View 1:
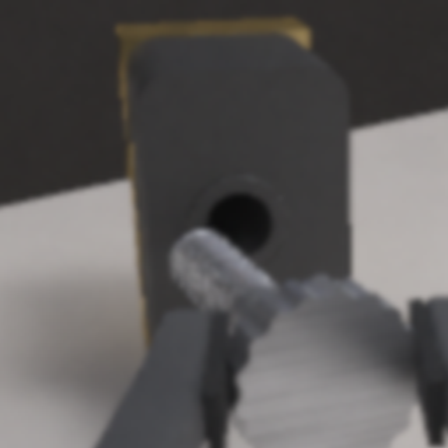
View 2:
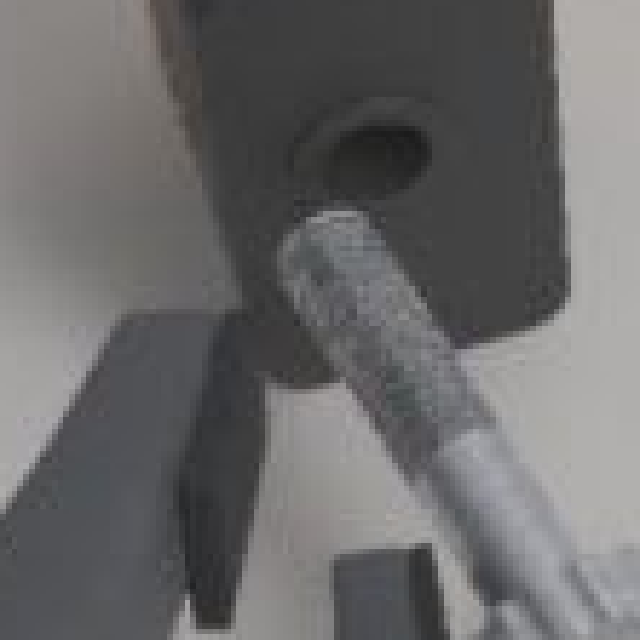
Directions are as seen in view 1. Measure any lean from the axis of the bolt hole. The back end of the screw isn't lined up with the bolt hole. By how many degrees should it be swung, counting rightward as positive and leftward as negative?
-10°
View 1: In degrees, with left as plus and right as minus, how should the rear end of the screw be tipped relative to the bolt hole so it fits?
+10°
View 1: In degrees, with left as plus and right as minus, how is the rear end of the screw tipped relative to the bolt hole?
-10°
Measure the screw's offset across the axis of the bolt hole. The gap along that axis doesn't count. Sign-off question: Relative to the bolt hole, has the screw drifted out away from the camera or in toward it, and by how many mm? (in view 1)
Out away from the camera, 1.7 mm
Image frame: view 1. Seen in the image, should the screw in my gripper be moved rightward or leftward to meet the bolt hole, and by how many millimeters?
Rightward, 9.3 mm
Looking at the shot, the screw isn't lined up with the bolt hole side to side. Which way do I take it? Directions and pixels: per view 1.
Right
